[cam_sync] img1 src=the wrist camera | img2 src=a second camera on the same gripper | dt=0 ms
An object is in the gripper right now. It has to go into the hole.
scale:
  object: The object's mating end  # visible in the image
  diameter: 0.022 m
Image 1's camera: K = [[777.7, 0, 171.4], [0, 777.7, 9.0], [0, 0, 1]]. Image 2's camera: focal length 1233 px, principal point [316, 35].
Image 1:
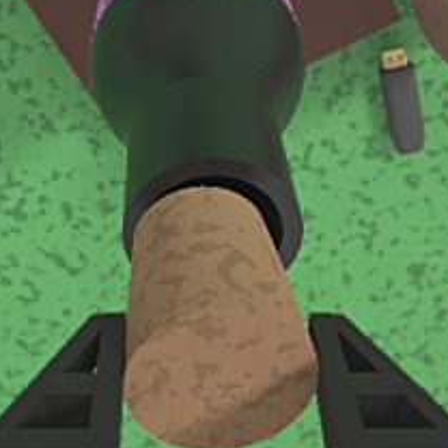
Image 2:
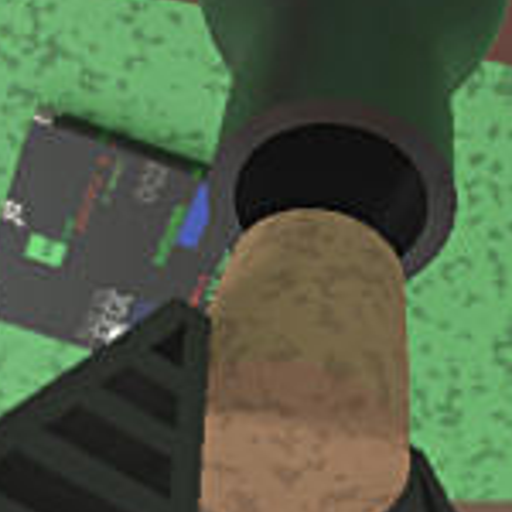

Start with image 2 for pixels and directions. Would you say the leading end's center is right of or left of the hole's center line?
left
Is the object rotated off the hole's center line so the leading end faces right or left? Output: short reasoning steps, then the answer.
Leading end at [316, 281]
20 mm back along its center line: [292, 414]
If it were straight, that would be at [301, 420]
The difference has a component of 9.8 px left
At about 10.29 px/mm, that's 9.8 / 10.29 = 1.0 mm
Its tail end leans asin(1.0 / 20) = 3° that way, so its leading end points right
Answer: right
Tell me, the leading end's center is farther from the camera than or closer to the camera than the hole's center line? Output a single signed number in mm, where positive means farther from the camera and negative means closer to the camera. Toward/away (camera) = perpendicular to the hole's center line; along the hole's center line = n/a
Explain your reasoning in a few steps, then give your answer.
Image 2: leading end at [316, 281], hole at [330, 203]
Image 1: leading end at [200, 241], hole at [212, 234]
Let g be the gap along the axis, d the offset away from image 2's camera, and s the offset to the right in image 2
s ≈ -0.7 mm
In image 2 it looks 8.7 mm out along the axis: 0.62 g + 0.78 d = 8.7
In image 1 it looks 0.9 mm out along the axis: 0.64 g - 0.67 d + 0.38 s = 0.9
Solving: g = 7.4 mm, d = 5.3 mm
Answer: +5.3
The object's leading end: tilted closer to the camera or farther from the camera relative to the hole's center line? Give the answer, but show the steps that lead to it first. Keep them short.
Leading end at [316, 281]
20 mm back along its center line: [292, 414]
If it were straight, that would be at [301, 420]
The difference has a component of 4.7 px closer to the camera
At about 7.23 px/mm, that's 4.7 / 7.23 = 0.7 mm
Its tail end leans asin(0.7 / 20) = 2° that way, so its leading end points farther from the camera
Answer: farther
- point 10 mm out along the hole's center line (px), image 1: [216, 279]
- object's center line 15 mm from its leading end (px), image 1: [212, 319]
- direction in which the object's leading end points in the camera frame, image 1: [-0.07, -0.40, 0.91]
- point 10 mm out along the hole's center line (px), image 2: [325, 261]
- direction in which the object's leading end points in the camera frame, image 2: [0.12, -0.47, 0.87]
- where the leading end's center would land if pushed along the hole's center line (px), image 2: [320, 238]
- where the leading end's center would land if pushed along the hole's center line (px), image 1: [197, 210]
